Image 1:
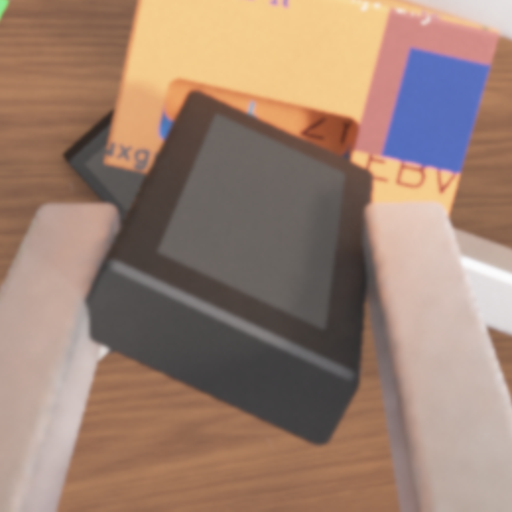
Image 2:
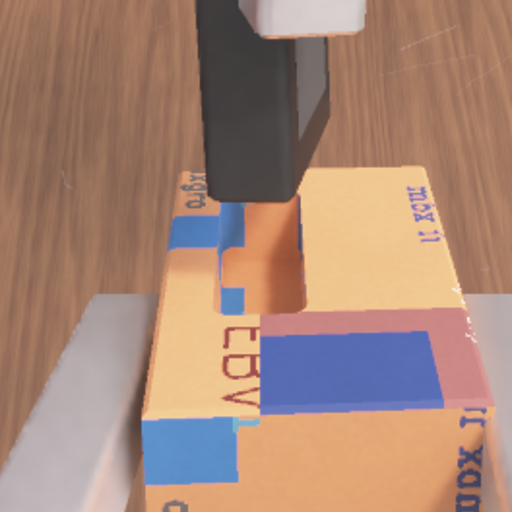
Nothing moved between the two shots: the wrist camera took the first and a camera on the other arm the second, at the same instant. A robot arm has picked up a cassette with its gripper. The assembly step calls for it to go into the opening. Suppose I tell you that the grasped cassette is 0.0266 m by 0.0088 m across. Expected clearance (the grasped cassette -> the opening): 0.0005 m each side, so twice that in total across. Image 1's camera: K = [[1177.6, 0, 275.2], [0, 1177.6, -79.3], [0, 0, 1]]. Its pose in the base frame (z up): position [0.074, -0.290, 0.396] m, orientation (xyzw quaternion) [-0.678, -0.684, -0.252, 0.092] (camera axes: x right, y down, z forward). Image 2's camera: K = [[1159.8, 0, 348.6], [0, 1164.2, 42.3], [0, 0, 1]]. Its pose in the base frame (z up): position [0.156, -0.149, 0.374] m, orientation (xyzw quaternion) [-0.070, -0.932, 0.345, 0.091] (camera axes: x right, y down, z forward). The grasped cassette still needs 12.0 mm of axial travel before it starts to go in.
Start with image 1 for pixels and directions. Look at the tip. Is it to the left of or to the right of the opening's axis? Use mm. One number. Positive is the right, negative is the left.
2

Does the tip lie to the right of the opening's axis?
Yes

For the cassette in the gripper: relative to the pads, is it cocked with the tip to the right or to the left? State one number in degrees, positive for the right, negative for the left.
6

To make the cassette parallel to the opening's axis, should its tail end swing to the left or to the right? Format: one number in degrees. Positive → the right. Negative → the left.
5

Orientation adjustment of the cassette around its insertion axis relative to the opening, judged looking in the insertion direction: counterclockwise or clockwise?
counterclockwise

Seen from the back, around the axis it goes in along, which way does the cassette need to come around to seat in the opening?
Counterclockwise

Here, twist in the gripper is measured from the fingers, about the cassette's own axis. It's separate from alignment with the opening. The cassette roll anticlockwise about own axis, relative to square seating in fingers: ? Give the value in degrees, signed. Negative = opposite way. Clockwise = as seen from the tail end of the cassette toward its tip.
-24

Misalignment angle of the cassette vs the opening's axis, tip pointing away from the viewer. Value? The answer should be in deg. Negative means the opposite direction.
-1

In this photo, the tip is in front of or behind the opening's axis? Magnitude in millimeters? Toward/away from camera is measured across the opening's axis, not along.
In front, 1 mm
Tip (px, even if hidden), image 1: (270, 155)
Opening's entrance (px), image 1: (258, 129)
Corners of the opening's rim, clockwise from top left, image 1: (169, 75), (362, 119), (345, 182), (155, 139)
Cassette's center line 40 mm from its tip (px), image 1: (222, 328)
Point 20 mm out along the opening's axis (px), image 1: (251, 192)
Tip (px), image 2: (274, 155)
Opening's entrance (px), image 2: (260, 246)
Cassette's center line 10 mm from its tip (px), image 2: (270, 66)
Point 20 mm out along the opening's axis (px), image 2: (257, 80)
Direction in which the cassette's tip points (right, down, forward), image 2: [0.03, 0.96, 0.26]
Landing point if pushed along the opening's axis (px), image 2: (275, 254)
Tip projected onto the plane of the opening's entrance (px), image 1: (273, 120)

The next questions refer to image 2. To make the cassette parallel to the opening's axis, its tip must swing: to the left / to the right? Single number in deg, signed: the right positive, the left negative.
-2
